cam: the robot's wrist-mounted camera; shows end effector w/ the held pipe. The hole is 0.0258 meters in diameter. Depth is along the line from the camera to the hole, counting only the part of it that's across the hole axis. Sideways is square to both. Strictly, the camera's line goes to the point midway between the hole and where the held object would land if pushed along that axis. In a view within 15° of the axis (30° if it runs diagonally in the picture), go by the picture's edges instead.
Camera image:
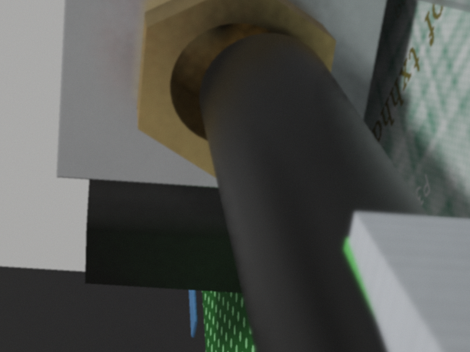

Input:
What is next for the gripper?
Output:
Shift the held pipe 4.6 mm to the left and 2.9 mm toward the viewer. Then slide it straight in.
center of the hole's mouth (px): [235, 85]
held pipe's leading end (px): [264, 95]
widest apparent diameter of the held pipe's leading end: 132 px
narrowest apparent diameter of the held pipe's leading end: 119 px
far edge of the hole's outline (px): [257, 140]
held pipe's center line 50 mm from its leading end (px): [322, 229]
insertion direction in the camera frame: [0.00, -0.36, 0.93]
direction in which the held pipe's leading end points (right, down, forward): [0.00, -0.38, 0.92]
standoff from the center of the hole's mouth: 3.5 mm
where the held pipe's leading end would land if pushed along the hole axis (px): [262, 89]
